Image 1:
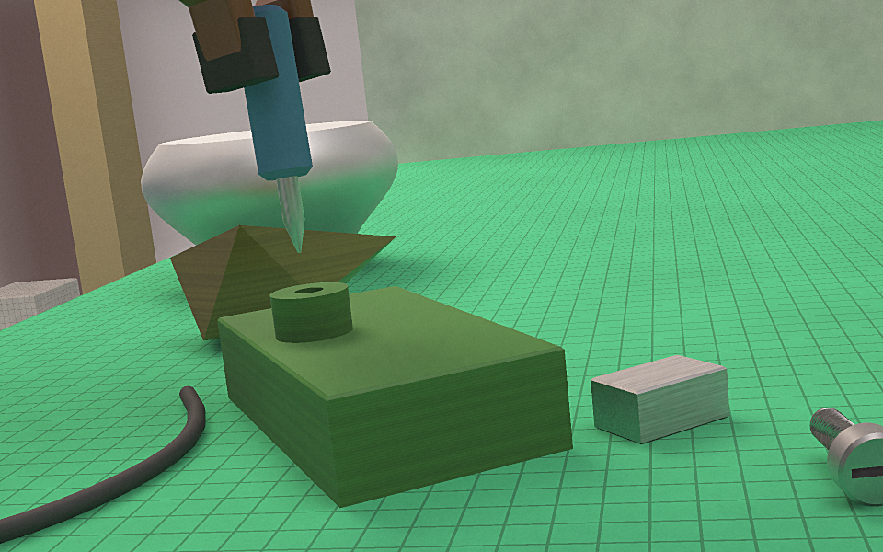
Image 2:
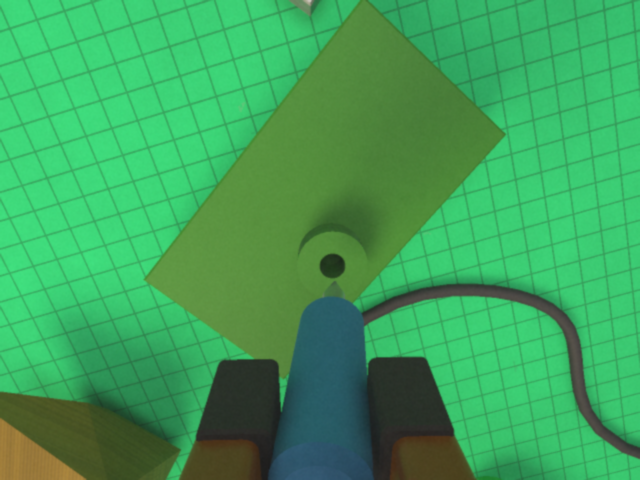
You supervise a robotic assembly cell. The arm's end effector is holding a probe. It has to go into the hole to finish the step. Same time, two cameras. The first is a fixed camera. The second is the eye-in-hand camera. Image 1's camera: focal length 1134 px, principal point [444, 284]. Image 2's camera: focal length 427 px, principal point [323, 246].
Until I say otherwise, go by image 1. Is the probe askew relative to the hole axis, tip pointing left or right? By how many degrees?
Right, 2 deg
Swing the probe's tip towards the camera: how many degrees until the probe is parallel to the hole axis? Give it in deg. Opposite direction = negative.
-7
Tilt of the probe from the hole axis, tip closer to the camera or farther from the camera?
Closer
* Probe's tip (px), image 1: [299, 253]
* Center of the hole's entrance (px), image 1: [309, 290]
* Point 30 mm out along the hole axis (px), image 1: [295, 181]
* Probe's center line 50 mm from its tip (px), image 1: [269, 70]
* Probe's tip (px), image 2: [334, 282]
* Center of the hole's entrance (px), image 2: [332, 266]
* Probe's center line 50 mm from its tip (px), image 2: [325, 409]
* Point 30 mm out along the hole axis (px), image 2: [338, 304]
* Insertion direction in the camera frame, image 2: [-0.03, -0.26, 0.97]
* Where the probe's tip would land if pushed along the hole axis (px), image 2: [333, 270]
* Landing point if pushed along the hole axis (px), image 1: [304, 290]
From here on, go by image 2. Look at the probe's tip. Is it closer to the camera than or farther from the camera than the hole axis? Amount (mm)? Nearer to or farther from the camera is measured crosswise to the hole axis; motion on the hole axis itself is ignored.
Farther, 1.5 mm
